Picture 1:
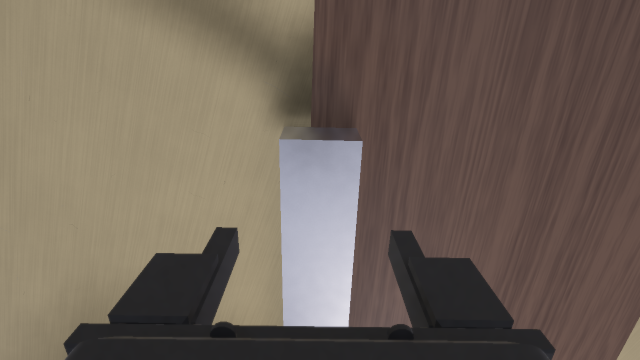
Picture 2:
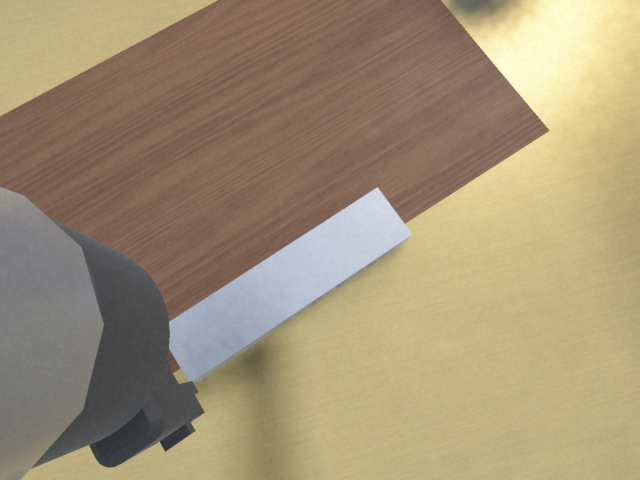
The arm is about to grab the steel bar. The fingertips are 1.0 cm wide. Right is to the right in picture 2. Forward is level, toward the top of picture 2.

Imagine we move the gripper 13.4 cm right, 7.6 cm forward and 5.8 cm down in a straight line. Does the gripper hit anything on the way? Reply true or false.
false
